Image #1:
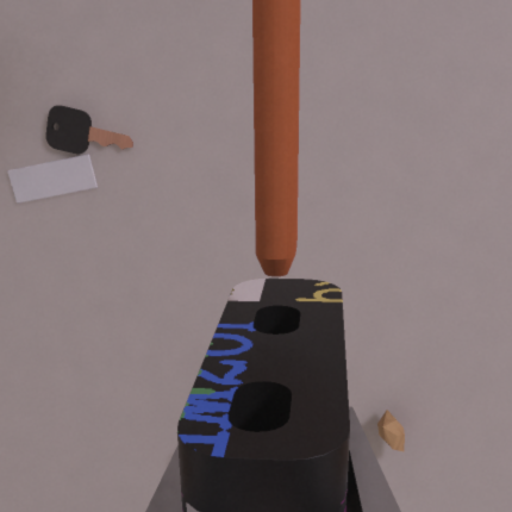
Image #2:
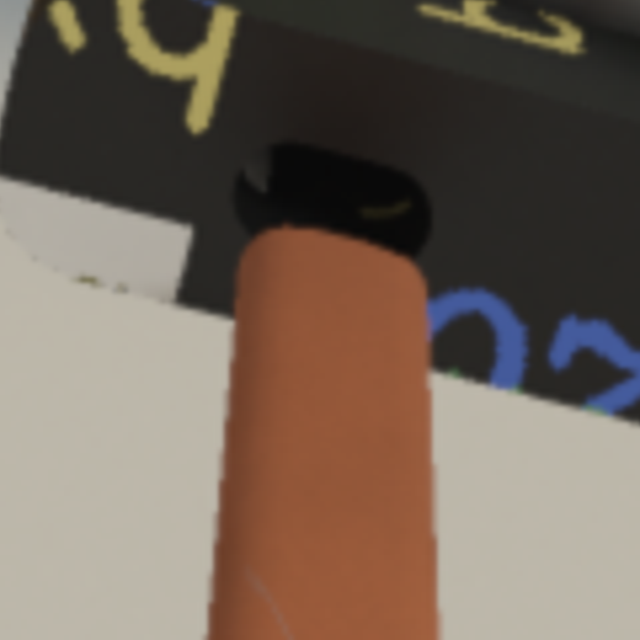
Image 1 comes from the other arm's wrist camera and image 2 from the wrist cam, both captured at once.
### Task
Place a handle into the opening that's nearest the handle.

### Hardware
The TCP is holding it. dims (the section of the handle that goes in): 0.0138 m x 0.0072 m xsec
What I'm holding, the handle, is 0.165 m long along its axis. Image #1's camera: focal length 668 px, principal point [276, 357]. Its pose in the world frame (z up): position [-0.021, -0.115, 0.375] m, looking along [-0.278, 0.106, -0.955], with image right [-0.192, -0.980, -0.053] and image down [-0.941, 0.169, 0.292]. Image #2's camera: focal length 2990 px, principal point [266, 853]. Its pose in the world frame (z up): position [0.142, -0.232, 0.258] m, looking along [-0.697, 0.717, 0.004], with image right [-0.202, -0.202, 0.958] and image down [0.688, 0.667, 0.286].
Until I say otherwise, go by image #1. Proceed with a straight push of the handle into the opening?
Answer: Yes. It's lined up and straight, so slide it straight in.
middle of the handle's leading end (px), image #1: [276, 269]
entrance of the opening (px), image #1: [277, 319]
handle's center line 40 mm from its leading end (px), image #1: [277, 30]
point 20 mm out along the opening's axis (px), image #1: [277, 215]
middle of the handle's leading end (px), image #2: [333, 263]
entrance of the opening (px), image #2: [332, 208]
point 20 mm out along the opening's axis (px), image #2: [328, 321]
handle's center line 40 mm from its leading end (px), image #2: [326, 530]
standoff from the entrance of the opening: 10 mm
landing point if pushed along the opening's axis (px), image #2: [335, 209]
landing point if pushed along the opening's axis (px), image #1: [276, 319]

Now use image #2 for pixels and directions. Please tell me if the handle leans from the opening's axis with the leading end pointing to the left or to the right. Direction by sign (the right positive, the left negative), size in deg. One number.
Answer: 0
